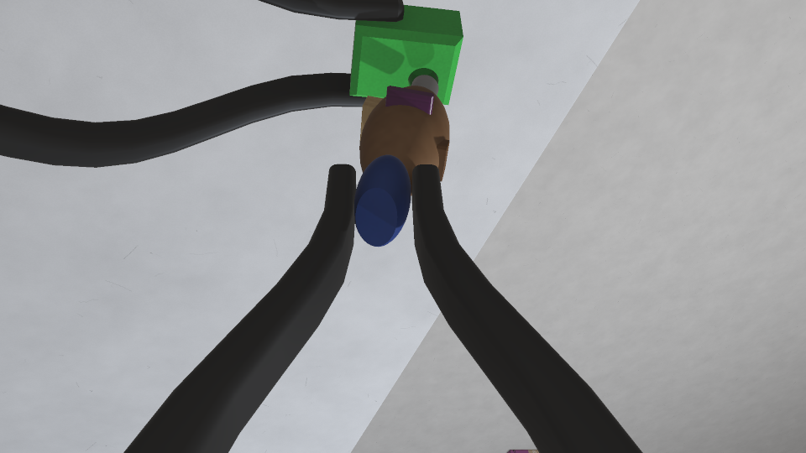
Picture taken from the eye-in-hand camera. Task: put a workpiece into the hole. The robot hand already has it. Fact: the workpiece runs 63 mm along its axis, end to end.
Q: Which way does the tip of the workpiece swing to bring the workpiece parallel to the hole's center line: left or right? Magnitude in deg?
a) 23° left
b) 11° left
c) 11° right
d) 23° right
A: b
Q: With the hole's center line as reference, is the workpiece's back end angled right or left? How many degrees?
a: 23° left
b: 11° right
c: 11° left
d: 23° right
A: c
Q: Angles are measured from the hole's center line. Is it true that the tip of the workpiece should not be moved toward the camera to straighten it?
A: No
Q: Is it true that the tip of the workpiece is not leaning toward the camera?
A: Yes
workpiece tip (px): (425, 87)
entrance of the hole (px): (423, 81)
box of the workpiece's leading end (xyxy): [411, 74, 438, 99]
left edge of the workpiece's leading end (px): (411, 86)
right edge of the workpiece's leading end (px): (438, 87)
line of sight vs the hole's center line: 34°
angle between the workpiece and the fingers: 12°
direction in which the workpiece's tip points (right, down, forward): [0.19, -0.59, 0.78]
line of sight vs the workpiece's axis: 27°
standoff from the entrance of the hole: 4.1 mm
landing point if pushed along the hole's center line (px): (424, 78)
